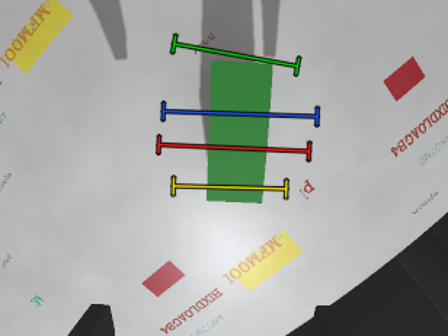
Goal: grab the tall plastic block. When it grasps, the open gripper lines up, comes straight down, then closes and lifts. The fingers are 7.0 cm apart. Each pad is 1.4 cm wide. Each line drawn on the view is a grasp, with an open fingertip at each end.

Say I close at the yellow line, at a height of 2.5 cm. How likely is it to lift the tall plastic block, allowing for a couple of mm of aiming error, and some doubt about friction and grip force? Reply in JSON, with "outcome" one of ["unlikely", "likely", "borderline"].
{"outcome": "likely"}
